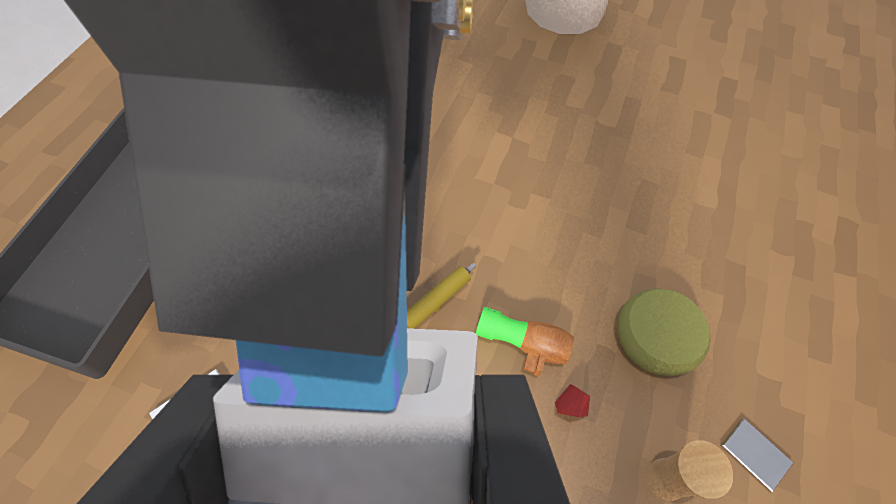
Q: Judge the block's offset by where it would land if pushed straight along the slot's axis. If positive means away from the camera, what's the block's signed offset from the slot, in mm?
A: -7.7 mm
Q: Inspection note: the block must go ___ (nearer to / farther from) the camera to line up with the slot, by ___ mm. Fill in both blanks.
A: Farther from, 7.7 mm
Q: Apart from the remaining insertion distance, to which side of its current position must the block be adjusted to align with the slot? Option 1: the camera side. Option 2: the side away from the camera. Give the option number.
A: 2
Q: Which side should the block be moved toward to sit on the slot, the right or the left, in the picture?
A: right
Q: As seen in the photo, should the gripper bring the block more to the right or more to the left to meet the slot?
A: It should bring it more to the right.
